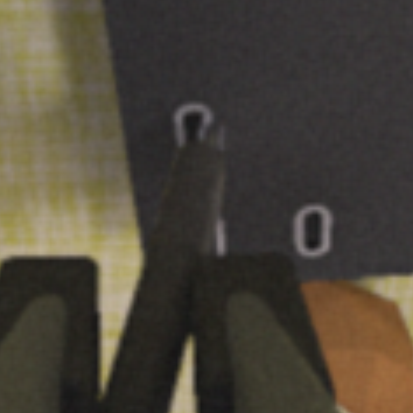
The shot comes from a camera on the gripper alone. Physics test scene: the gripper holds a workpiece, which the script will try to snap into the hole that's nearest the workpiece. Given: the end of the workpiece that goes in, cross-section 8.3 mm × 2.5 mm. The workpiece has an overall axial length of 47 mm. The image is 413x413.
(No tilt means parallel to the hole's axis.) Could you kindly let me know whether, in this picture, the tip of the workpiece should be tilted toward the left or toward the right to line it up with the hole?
The tip should be tilted toward the left.

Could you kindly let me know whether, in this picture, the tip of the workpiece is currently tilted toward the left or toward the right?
The tip is tilted toward the right.

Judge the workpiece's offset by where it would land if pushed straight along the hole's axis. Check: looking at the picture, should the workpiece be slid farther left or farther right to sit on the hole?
Farther left
